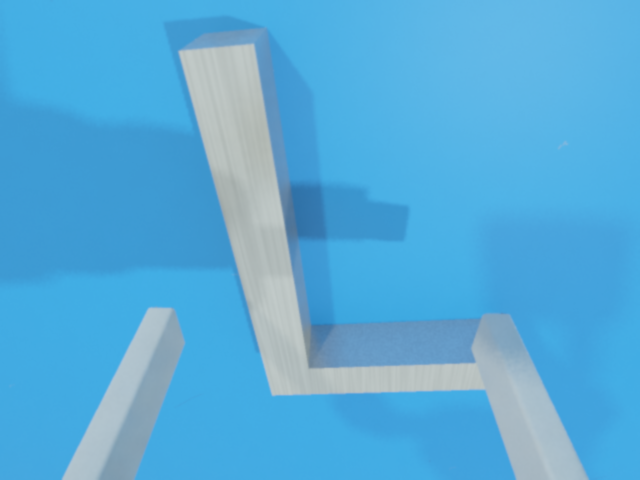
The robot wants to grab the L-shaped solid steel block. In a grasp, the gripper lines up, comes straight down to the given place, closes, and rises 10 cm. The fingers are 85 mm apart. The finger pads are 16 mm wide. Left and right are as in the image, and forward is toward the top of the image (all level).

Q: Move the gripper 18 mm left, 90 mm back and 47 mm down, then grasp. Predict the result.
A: The fingers miss it, and close on air.

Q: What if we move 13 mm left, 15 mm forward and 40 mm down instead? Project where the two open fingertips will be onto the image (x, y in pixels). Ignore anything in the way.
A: (171, 206) and (413, 209)

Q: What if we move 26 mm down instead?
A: (204, 265) and (452, 269)

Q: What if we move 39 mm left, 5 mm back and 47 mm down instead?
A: (123, 239) and (338, 242)

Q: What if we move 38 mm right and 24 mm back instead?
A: (313, 375) and (577, 381)
